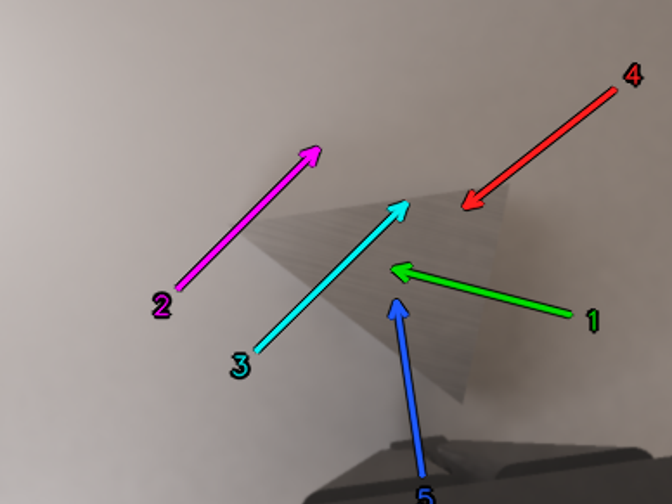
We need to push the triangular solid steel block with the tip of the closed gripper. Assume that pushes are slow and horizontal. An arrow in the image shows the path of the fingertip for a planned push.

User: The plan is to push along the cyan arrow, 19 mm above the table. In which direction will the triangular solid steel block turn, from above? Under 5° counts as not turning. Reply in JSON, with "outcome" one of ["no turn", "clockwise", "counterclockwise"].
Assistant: {"outcome": "clockwise"}
